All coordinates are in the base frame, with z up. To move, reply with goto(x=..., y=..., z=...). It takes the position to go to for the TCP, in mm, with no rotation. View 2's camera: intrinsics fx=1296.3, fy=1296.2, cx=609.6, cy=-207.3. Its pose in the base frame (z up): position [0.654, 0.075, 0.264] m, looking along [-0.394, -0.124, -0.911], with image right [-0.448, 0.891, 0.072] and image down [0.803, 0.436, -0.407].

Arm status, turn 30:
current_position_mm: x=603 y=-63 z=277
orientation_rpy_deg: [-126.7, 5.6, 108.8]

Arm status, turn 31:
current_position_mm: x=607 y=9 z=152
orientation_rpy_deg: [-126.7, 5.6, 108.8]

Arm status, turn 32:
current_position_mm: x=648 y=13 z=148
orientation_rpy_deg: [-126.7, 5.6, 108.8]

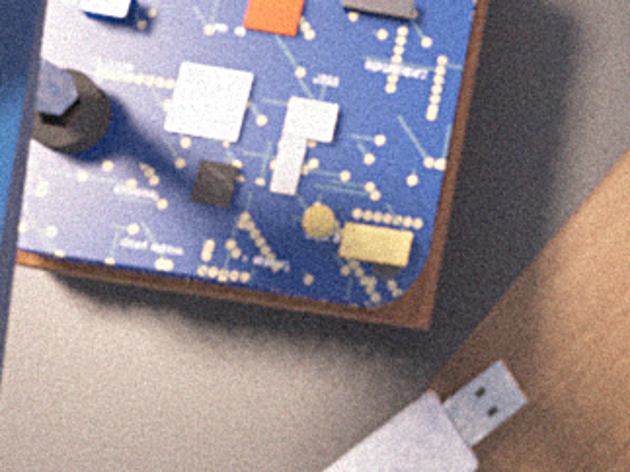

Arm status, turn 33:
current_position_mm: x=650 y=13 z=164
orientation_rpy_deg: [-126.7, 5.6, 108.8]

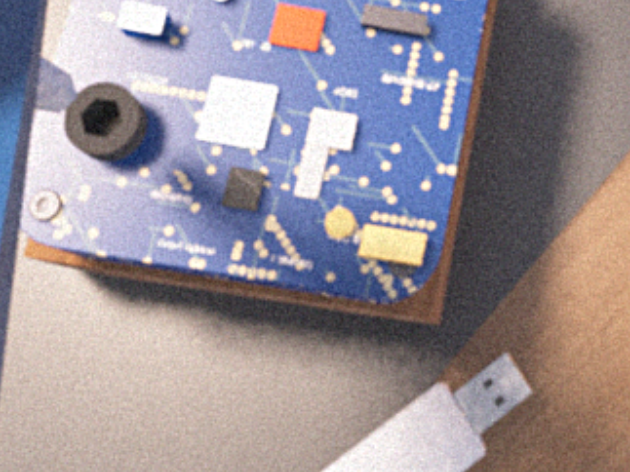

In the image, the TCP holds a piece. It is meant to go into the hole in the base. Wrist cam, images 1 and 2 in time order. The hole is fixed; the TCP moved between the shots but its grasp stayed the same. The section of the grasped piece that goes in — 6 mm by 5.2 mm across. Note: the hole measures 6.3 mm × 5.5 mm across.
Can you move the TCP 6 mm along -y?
goto(x=650, y=7, z=164)
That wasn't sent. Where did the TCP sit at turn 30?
x=603 y=-63 z=277
